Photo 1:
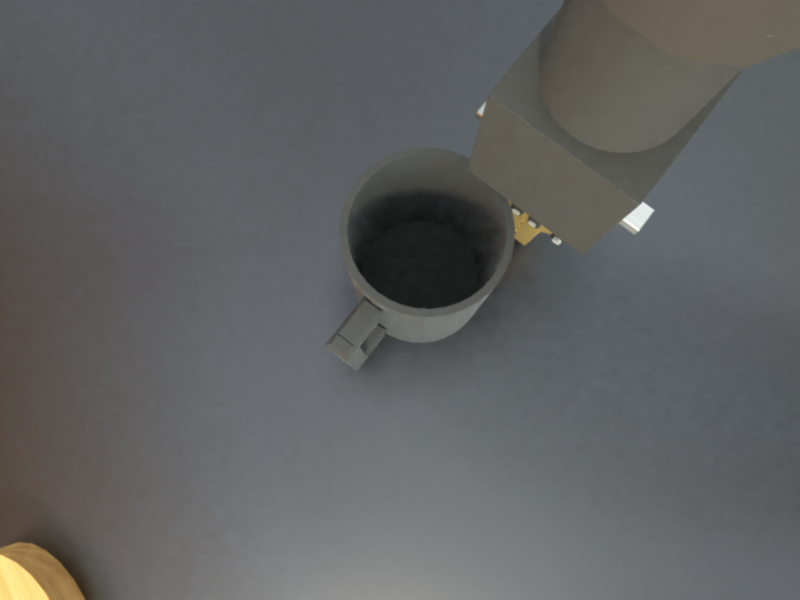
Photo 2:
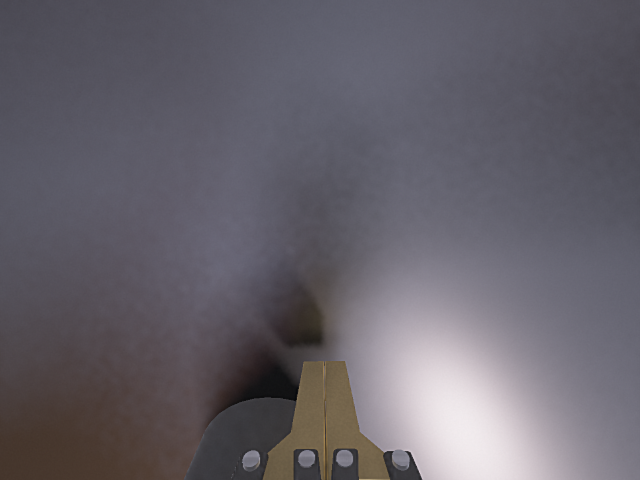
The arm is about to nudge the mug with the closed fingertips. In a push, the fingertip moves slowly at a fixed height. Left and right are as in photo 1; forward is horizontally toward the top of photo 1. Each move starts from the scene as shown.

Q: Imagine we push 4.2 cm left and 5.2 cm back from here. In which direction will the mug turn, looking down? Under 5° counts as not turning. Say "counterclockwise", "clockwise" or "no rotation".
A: clockwise

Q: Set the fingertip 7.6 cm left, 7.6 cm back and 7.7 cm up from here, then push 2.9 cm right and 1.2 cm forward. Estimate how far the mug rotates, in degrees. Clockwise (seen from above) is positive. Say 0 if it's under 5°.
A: -28

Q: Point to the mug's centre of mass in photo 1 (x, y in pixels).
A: (414, 270)
